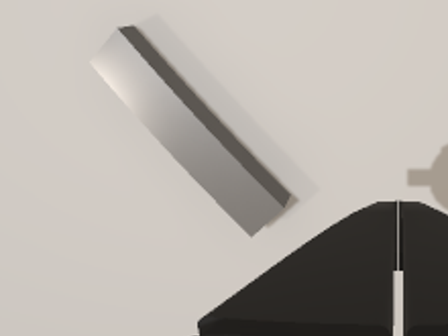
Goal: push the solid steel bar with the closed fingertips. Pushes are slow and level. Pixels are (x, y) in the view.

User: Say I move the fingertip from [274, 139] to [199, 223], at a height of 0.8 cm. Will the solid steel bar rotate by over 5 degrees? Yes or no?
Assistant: Yes
